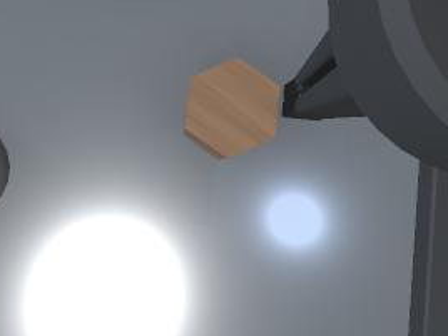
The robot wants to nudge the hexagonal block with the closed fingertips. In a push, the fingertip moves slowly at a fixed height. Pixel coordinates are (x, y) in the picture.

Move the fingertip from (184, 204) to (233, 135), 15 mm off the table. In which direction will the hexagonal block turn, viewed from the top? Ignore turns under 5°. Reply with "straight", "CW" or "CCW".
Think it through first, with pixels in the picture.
In the picture, it goes mostly up.
The center of mass is at (226, 112).
The push's line passes right of the center of mass.
Pushing up, right of the center of mass, turns it counterclockwise.
Answer: CCW
